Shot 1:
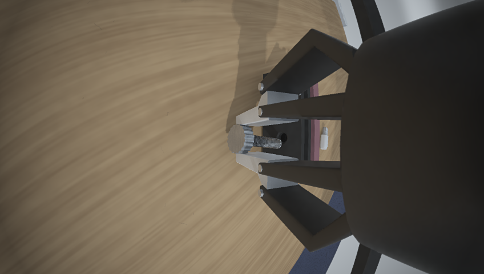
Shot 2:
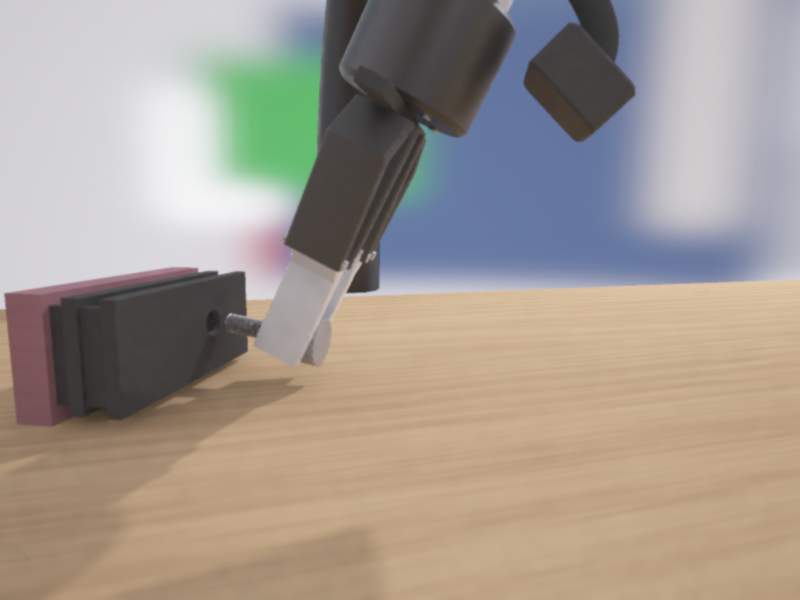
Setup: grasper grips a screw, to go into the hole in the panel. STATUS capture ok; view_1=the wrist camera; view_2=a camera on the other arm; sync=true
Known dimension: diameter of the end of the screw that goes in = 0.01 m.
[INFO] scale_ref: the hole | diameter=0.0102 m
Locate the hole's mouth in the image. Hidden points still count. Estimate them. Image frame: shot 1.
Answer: [281, 137]
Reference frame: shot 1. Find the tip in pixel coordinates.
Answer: [278, 143]
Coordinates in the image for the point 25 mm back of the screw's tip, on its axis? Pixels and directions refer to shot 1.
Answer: [259, 141]
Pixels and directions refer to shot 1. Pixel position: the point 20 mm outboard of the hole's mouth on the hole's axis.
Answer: [270, 137]
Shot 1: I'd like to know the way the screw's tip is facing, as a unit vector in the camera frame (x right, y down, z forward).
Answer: [0.78, 0.10, 0.61]
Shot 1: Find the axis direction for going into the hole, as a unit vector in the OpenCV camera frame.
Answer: [0.70, 0.03, 0.72]
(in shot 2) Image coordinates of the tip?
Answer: [229, 322]
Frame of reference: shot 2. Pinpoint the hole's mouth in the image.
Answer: [213, 322]
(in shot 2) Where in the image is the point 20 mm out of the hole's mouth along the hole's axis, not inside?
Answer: [250, 324]
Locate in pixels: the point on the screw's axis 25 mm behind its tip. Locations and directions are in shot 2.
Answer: [273, 332]
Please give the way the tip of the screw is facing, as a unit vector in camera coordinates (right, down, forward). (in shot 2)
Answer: [-0.96, -0.18, 0.22]
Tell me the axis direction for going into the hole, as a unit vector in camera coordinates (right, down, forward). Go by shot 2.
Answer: [-0.99, -0.03, 0.17]
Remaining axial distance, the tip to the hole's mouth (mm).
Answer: 5.4 mm
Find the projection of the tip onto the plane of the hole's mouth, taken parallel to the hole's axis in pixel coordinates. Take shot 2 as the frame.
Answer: [219, 322]
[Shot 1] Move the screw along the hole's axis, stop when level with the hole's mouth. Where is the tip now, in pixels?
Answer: [280, 143]
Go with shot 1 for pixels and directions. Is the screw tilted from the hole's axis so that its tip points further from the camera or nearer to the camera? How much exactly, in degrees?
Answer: nearer, 8°
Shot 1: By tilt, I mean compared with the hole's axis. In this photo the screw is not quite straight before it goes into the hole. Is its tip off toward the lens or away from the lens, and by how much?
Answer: Toward the lens, 8°
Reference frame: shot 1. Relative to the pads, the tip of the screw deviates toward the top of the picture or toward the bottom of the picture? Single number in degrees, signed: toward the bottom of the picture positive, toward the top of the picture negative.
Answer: 6
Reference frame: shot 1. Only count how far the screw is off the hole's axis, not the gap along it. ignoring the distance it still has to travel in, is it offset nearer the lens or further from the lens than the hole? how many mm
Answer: further from the lens, 1.0 mm
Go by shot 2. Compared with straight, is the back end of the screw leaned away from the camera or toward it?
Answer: Toward the camera
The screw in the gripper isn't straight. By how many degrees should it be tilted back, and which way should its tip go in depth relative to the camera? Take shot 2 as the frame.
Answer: 3°, tip toward the camera
